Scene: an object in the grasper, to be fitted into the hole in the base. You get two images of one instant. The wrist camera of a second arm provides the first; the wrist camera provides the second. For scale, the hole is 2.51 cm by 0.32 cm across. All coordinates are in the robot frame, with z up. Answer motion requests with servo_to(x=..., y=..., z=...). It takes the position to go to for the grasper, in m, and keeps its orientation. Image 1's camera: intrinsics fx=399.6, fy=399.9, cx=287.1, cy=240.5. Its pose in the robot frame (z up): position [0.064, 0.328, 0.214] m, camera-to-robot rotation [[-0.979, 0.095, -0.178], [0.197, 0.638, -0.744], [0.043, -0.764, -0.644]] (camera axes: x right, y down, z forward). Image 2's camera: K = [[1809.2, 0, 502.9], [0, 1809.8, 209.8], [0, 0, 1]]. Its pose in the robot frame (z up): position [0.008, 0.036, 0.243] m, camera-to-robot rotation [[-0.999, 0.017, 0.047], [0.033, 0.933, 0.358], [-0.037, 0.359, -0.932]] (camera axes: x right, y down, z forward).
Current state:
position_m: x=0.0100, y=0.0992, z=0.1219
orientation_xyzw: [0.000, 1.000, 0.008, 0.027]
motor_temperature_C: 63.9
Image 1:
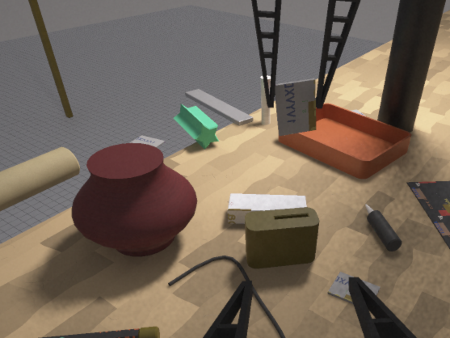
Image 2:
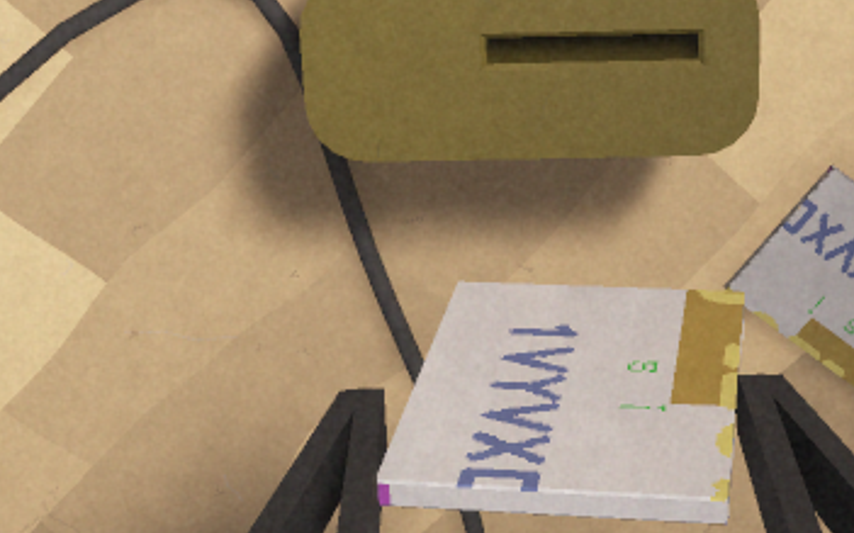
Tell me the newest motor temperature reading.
63.9 C

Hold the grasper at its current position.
servo_to(x=0.0100, y=0.0992, z=0.1219)
